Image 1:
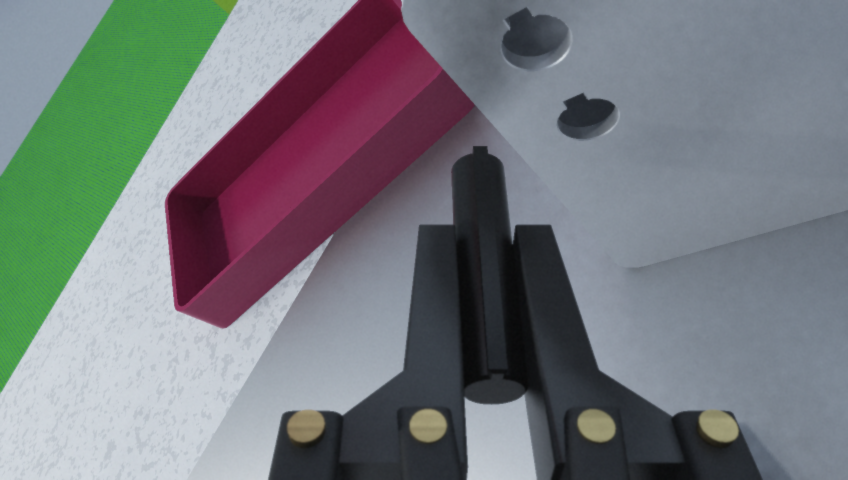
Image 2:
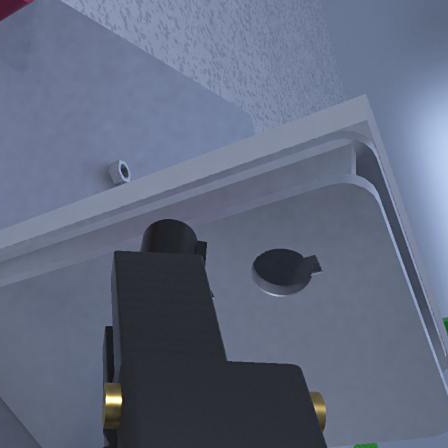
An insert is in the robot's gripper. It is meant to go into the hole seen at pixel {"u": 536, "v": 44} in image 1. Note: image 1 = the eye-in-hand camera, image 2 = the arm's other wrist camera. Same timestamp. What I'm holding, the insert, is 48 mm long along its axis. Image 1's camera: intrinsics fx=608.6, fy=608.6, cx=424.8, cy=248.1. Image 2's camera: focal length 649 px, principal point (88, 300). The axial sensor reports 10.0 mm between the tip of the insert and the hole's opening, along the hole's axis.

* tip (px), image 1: (477, 169)
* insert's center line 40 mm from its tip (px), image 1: (490, 346)
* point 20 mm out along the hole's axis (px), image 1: (547, 130)
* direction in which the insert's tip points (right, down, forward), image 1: [0.00, -0.80, 0.60]
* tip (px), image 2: (170, 240)
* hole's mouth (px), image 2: (281, 273)
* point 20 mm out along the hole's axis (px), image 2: (272, 337)
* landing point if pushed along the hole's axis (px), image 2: (179, 212)
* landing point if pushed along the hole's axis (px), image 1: (475, 132)
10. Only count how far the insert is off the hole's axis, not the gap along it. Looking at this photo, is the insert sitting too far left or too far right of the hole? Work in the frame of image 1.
It's sitting too far left.
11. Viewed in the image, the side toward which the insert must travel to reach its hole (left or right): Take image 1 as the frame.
Right
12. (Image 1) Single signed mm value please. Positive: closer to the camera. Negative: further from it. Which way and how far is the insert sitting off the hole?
-21
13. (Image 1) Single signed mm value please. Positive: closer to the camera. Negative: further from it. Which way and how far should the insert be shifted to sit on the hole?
21
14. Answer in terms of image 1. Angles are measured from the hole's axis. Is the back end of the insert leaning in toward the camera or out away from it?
toward
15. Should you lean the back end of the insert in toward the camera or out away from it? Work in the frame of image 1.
away
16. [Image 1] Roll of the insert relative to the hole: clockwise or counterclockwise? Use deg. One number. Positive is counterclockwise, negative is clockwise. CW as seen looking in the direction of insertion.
-35
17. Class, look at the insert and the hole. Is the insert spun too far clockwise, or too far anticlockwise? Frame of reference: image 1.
clockwise
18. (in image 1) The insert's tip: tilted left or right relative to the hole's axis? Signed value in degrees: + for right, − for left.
-1
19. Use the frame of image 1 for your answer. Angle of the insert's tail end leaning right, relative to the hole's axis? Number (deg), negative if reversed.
1
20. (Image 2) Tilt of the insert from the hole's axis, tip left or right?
left
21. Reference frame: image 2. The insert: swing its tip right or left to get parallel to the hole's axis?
right
